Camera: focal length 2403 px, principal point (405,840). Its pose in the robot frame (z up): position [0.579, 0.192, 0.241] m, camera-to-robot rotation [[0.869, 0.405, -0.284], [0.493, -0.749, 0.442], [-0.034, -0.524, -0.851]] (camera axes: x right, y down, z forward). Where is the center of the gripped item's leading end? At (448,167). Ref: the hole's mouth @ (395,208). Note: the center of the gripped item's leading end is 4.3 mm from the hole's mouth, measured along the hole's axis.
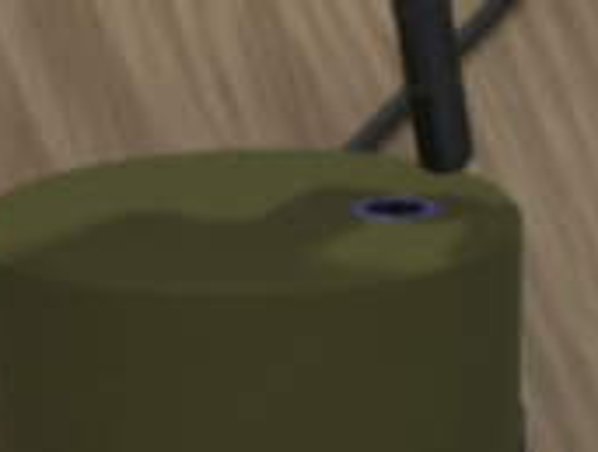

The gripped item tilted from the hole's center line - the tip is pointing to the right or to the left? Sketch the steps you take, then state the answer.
Tip at (448,167)
10 mm back along its center line: (433,75)
If it were straight, that would be at (447,73)
The difference has a component of 14.8 px to the left
At about 9.32 px/mm, that's 14.8 / 9.32 = 1.6 mm
Its tail end leans asin(1.6 / 10) = 9° that way, so its tip points to the right
Answer: right
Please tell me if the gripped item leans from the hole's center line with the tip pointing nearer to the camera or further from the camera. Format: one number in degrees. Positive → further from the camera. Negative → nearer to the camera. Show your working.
Tip at (448,167)
10 mm back along its center line: (433,75)
If it were straight, that would be at (447,73)
The difference has a component of 0.9 px nearer to the camera
At about 1.88 px/mm, that's 0.9 / 1.88 = 0.5 mm
Its tail end leans asin(0.5 / 10) = 3° that way, so its tip points further from the camera
Answer: 3
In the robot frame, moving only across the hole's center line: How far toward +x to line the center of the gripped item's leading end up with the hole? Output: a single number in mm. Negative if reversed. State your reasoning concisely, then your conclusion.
Move to the right ≈ -5.8 mm, along [0.87, 0.49, -0.02]
Move further from the camera ≈ -0.6 mm, along [-0.44, 0.75, -0.49]
x: -5.8 × 0.87 + -0.6 × -0.44 = -4.8 mm
Answer: -4.8
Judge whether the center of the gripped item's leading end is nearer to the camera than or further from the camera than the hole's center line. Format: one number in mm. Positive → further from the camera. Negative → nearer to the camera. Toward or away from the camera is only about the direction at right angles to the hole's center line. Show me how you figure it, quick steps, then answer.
Tip at (448,167), hole at (395,208)
Gap along the axis ≈ 4.3 mm
Pushed straight in, it lands at (448,207)
Its miss has a component of 1.3 px further from the camera
Scale that way ≈ 2.28 px/mm
Offset = 1.3 / 2.28 = 0.6 mm
Answer: 0.6
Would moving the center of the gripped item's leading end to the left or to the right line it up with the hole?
left
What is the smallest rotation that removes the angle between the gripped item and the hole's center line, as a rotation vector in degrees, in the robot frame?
[-6, 6, -4]
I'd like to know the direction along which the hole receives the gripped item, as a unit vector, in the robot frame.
[0.23, -0.44, -0.87]
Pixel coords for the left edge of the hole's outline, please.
(363,209)
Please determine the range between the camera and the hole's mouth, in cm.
27.3 cm
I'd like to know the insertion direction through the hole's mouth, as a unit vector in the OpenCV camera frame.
[0.01, 0.88, 0.48]
